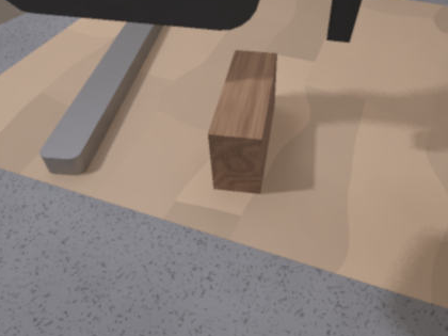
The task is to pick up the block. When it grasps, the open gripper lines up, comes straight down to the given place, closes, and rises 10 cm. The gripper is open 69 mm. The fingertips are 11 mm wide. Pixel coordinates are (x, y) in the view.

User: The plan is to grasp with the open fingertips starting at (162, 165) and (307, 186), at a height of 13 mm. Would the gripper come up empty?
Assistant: No.
